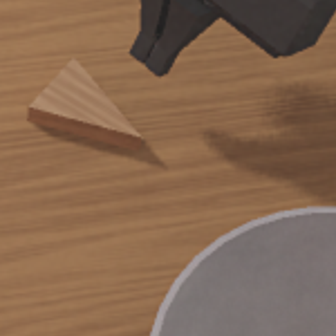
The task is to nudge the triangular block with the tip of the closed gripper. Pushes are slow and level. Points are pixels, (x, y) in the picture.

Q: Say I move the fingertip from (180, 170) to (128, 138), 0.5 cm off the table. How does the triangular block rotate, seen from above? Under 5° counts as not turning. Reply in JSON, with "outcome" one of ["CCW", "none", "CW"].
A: {"outcome": "none"}
